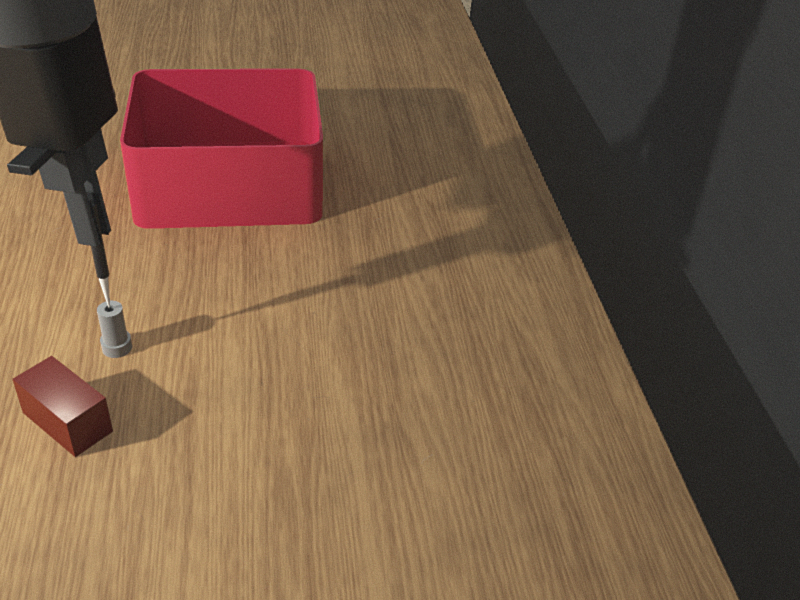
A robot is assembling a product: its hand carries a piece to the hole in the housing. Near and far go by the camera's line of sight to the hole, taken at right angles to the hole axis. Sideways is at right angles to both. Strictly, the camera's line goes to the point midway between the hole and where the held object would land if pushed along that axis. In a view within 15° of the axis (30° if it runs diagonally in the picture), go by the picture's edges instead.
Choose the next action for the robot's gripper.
It's lined up and straight, so slide it straight in.
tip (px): (109, 306)
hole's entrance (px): (109, 308)
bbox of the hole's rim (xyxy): [104, 305, 114, 311]
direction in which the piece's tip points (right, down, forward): [-0.06, 0.76, 0.65]
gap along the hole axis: 1.9 mm
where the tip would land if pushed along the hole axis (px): (109, 308)
